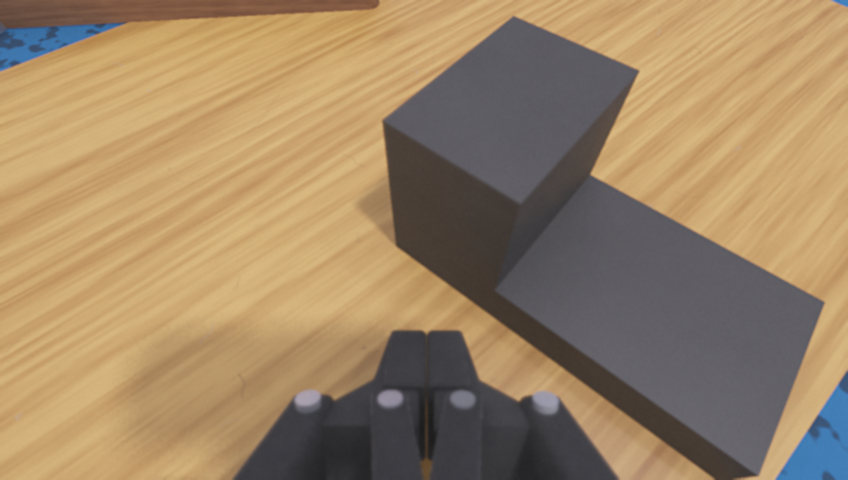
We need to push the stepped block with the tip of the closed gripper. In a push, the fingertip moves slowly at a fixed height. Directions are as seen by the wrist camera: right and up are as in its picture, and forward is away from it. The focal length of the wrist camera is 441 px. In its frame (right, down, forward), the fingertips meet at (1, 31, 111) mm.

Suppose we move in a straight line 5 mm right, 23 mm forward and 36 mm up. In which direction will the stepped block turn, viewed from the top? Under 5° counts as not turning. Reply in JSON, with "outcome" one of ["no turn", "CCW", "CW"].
{"outcome": "CW"}

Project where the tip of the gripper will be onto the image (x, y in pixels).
(442, 222)

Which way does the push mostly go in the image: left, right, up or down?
up

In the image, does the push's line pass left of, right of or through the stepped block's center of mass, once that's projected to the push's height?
Left of it
